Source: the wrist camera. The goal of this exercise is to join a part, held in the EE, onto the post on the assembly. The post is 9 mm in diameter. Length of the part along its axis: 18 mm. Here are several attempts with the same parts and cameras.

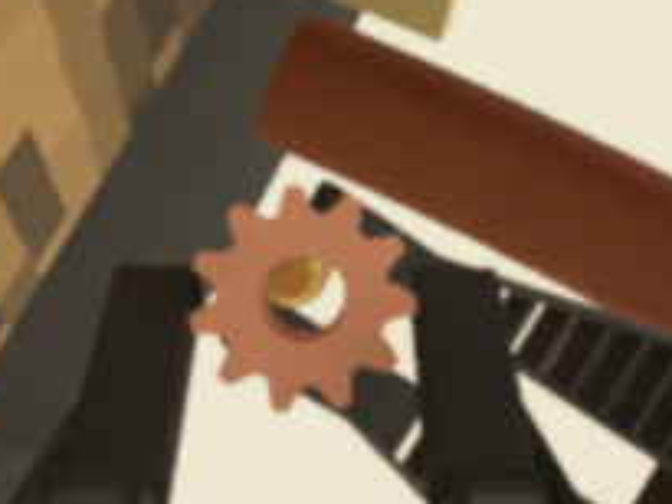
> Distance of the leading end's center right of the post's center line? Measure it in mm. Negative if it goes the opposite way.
+1.7

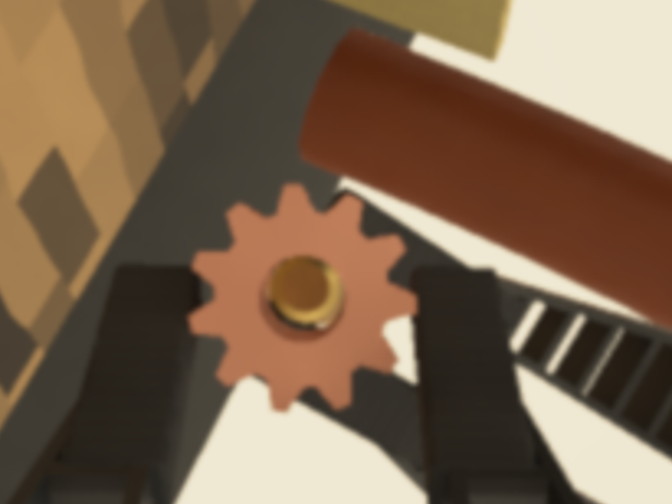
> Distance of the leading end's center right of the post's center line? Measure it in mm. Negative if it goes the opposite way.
+0.2

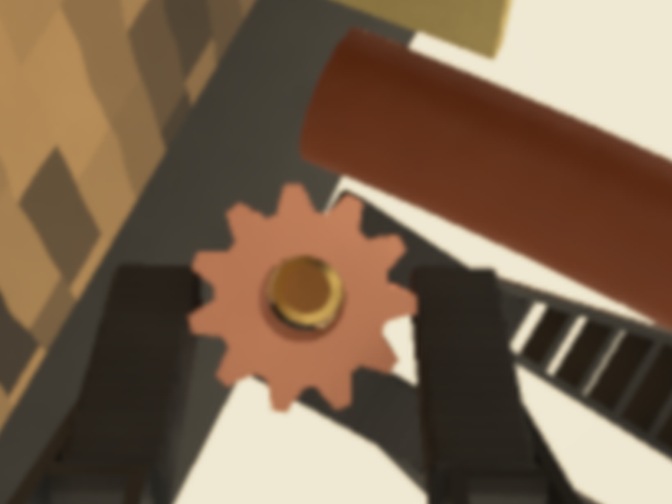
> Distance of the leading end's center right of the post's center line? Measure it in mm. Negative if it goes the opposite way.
0.0

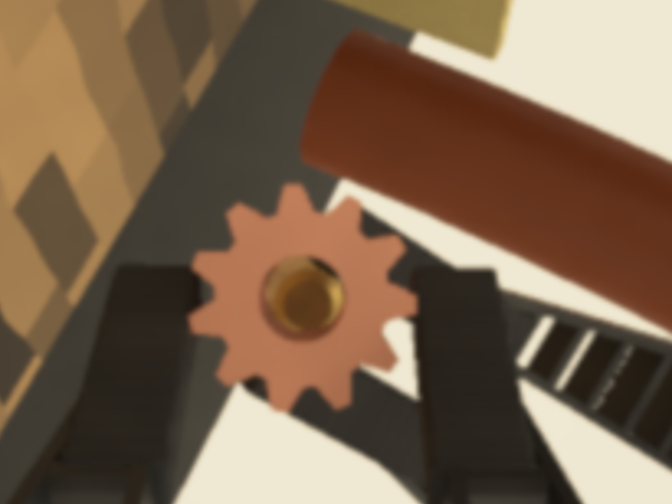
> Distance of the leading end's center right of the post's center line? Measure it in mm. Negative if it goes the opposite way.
-0.3

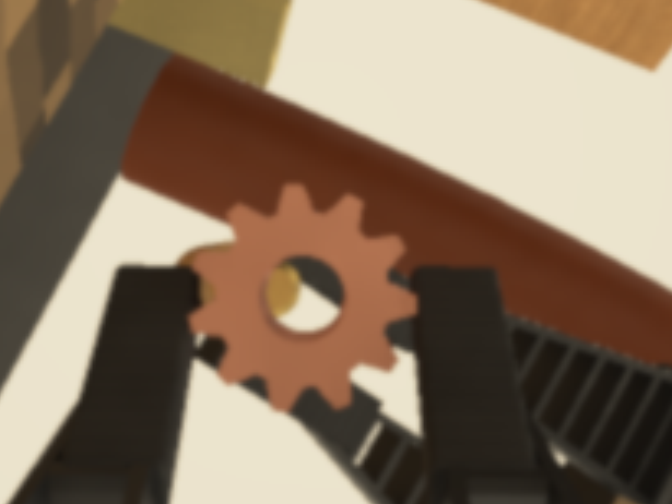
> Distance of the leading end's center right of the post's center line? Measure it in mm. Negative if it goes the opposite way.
0.0

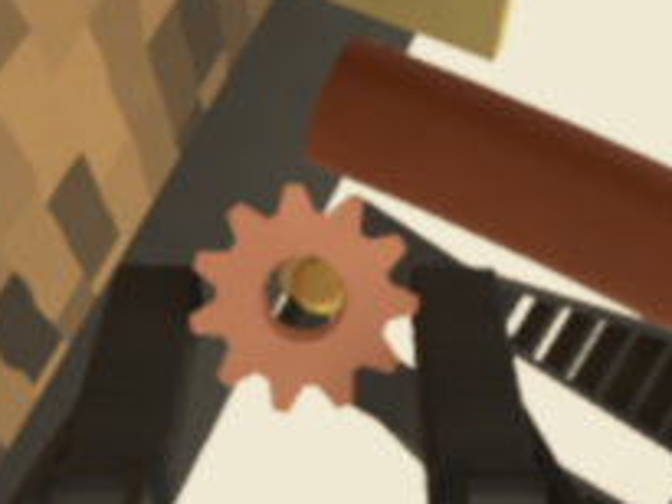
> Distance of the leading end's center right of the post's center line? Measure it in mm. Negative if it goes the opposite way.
-1.8
